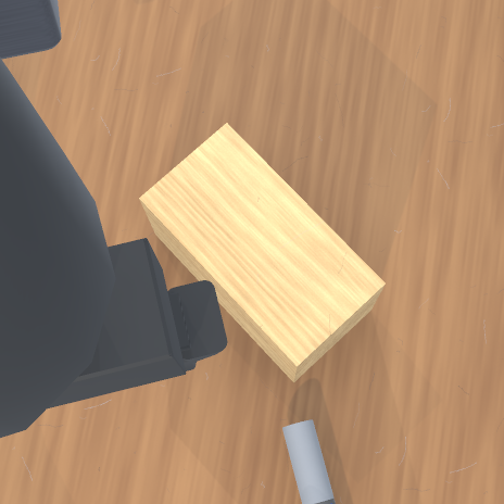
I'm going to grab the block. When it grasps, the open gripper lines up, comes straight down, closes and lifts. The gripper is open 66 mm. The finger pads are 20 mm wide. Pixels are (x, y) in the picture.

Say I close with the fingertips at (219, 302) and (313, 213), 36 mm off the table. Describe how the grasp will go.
It's held firmly, and lifts cleanly.
